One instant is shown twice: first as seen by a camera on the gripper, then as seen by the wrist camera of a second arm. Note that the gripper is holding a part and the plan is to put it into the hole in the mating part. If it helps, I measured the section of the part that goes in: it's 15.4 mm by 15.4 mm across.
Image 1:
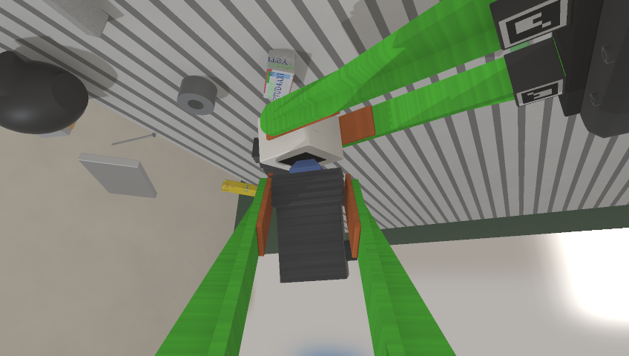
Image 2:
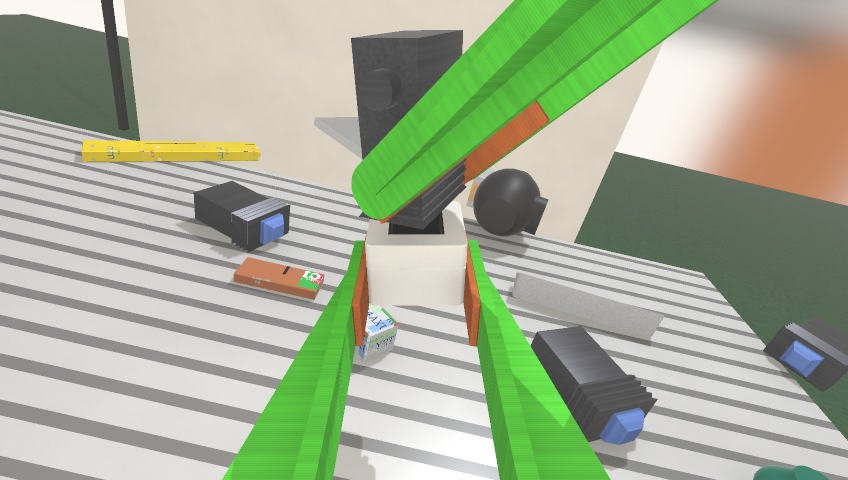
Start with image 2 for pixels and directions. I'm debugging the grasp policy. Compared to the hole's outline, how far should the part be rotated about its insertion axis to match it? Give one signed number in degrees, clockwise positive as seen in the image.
-26°
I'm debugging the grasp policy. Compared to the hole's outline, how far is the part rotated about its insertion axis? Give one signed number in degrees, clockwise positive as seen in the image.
26°
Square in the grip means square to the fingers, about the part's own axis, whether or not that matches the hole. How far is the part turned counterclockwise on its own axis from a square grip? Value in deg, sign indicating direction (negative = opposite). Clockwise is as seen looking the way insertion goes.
10
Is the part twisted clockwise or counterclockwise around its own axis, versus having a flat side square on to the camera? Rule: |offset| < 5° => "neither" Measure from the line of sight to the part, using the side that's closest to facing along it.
clockwise
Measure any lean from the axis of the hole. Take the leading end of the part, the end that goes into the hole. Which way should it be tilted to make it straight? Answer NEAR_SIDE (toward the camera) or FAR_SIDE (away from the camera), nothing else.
FAR_SIDE
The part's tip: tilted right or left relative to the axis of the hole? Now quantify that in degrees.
right, 2°
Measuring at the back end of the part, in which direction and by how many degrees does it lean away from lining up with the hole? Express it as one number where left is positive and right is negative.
+2°
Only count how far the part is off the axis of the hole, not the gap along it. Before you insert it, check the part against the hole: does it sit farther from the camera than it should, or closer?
Closer
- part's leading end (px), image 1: (306, 162)
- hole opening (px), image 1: (302, 160)
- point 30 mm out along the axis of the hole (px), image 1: (307, 218)
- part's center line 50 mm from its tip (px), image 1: (315, 264)
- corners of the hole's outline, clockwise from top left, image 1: (279, 161), (305, 152), (325, 159), (300, 167)
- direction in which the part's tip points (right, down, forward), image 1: [-0.08, -0.97, 0.22]
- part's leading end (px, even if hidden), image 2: (417, 221)
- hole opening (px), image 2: (416, 221)
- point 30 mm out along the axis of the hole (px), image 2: (416, 134)
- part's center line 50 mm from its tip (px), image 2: (411, 60)
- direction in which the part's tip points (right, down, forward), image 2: [0.03, 0.88, 0.47]
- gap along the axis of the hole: 2 mm
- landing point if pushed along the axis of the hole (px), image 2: (417, 225)
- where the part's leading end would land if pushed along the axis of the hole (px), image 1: (306, 159)
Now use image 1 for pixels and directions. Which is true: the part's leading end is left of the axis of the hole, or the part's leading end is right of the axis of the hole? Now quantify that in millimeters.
right, 2 mm
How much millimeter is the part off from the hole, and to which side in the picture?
2 mm to the right
